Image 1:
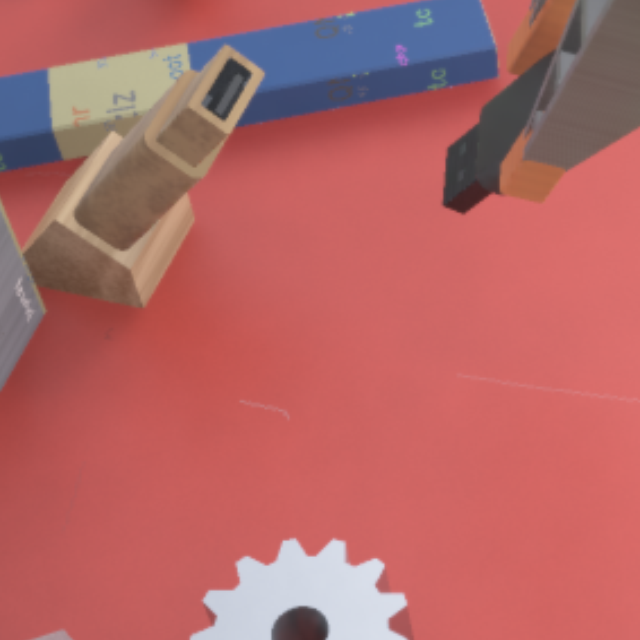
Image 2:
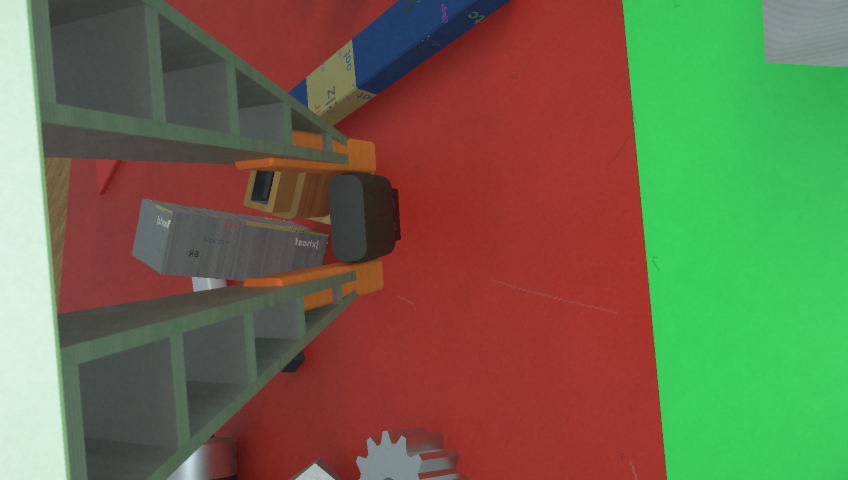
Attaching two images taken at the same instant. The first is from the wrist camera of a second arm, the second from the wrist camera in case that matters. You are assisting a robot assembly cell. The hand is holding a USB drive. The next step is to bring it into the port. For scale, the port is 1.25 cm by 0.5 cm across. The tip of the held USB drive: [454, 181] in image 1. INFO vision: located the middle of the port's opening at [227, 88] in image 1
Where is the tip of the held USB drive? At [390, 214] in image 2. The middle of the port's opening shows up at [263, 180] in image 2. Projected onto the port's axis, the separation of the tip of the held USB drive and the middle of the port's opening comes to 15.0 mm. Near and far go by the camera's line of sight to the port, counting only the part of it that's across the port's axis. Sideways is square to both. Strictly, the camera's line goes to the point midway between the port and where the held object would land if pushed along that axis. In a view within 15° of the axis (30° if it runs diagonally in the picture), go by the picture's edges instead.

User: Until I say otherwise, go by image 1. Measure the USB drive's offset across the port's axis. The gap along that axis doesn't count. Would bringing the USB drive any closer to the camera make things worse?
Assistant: No

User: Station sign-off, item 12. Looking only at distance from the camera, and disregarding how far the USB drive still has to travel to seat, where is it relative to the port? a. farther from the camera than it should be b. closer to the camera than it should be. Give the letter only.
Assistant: a

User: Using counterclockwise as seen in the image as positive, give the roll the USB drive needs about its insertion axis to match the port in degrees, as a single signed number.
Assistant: -18

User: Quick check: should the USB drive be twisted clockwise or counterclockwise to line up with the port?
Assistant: clockwise

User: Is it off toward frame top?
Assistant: No

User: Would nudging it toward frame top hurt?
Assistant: No
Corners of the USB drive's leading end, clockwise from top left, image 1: [446, 147], [467, 156], [463, 215], [441, 206]
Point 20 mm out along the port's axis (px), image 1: [282, 31]
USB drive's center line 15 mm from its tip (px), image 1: [504, 142]
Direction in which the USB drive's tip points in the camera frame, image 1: [-0.59, 0.39, 0.71]
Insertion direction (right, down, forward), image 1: [-0.59, 0.39, 0.71]
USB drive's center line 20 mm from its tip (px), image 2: [369, 216]
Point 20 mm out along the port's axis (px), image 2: [229, 177]
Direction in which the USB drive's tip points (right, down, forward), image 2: [0.17, -0.05, 0.98]
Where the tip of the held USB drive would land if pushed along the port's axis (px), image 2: [402, 213]
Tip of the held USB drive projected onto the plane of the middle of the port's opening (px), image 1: [408, 217]
